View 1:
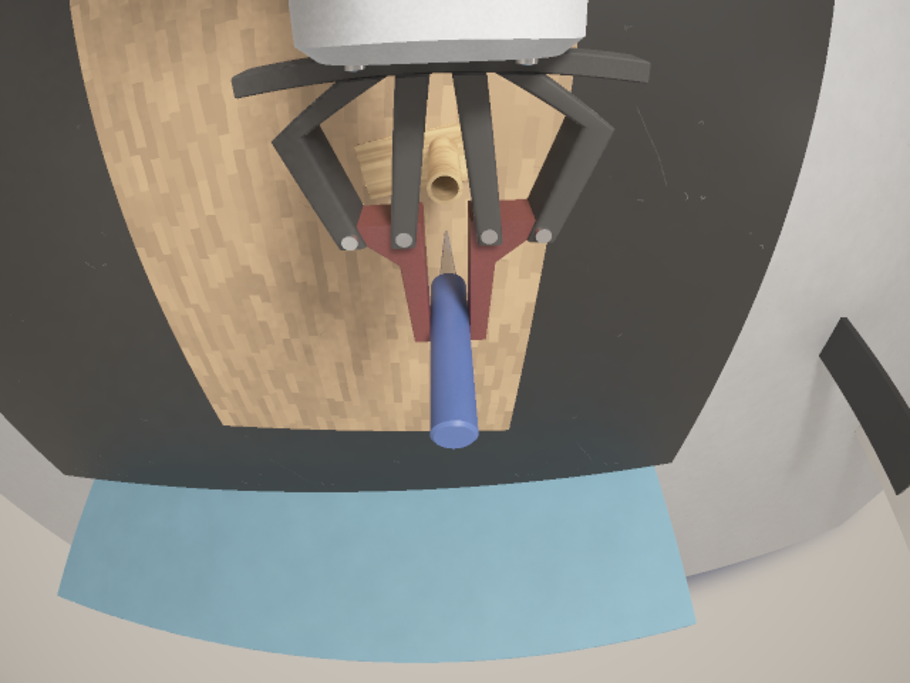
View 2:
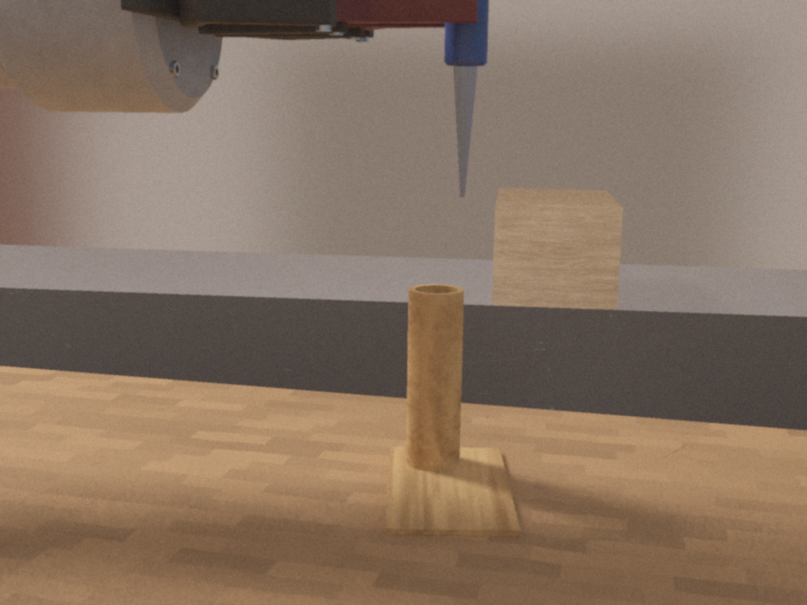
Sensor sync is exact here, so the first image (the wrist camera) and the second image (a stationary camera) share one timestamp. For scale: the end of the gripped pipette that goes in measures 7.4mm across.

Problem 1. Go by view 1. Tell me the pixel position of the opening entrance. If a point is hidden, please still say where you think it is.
[444, 188]
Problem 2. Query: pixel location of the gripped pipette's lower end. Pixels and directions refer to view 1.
[446, 231]
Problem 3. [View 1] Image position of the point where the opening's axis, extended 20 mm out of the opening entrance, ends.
[445, 206]
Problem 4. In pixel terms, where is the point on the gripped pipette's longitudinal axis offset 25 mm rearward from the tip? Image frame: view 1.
[447, 263]
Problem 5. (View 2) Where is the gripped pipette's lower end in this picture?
[462, 196]
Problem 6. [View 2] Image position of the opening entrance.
[436, 289]
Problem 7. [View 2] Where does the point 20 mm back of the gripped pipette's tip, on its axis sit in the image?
[464, 131]
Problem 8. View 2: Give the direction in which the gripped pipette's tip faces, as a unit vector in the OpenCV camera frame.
[-0.01, 0.98, 0.20]
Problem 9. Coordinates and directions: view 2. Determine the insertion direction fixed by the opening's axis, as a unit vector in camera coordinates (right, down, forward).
[-0.01, 0.98, 0.20]
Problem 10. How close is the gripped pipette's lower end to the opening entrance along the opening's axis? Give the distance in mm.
29.9 mm
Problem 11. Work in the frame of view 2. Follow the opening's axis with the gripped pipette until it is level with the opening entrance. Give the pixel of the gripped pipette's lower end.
[460, 290]
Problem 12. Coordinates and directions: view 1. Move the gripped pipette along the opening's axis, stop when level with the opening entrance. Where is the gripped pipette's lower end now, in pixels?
[445, 202]
